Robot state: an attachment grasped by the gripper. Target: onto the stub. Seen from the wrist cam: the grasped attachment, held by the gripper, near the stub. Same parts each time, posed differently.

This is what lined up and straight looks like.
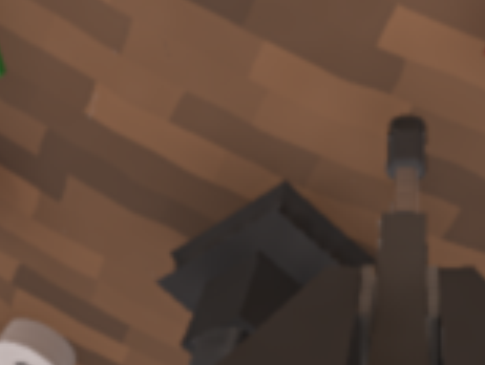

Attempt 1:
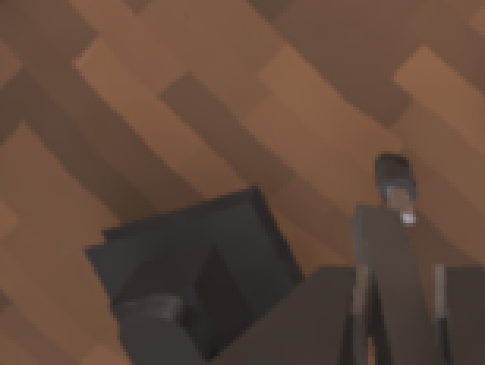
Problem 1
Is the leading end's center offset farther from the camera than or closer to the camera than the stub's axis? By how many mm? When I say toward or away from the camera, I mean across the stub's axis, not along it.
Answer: closer, 2.6 mm

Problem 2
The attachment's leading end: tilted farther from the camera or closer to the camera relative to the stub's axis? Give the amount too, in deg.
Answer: closer, 20°

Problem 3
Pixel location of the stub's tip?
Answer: [402, 217]

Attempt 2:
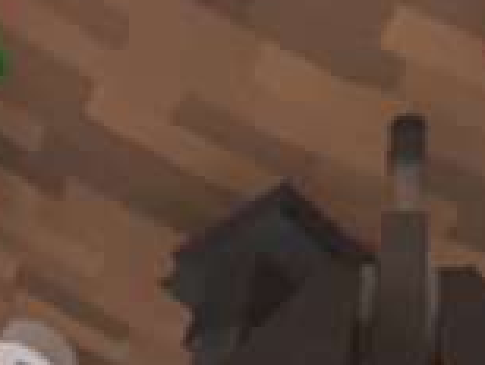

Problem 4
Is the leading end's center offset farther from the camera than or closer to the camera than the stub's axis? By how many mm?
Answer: closer, 0.1 mm

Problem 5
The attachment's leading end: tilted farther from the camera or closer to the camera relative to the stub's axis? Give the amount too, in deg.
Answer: 0°

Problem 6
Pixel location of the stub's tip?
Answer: [405, 215]

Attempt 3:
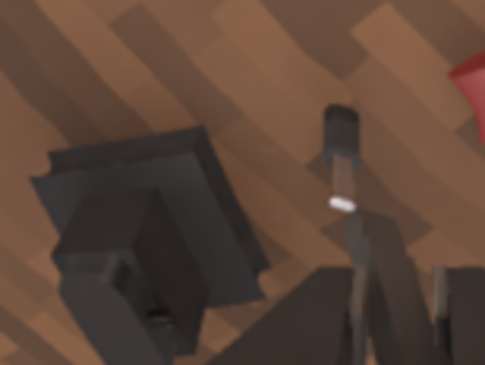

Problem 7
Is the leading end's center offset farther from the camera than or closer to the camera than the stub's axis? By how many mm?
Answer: farther, 2.3 mm

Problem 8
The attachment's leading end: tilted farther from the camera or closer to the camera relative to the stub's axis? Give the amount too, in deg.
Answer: closer, 1°

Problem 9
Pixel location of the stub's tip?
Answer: [342, 204]
